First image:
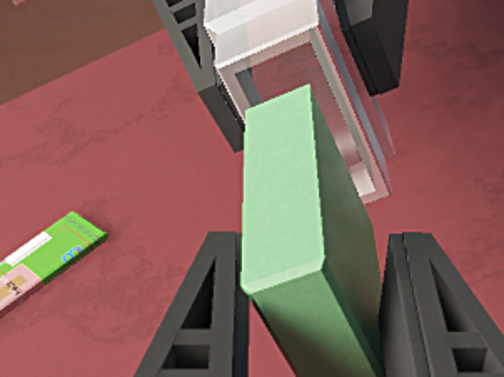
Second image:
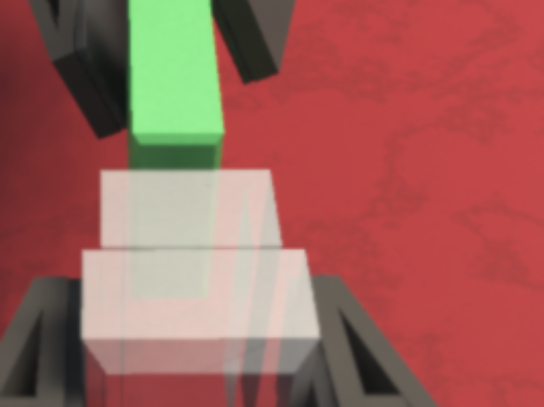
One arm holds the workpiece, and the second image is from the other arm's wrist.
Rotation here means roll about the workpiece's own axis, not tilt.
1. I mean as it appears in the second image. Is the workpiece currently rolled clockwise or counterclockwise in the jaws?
clockwise

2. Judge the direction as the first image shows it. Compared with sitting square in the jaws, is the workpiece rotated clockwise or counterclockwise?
counterclockwise

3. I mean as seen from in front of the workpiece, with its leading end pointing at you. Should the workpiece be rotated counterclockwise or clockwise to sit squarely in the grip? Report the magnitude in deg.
counterclockwise, 25°
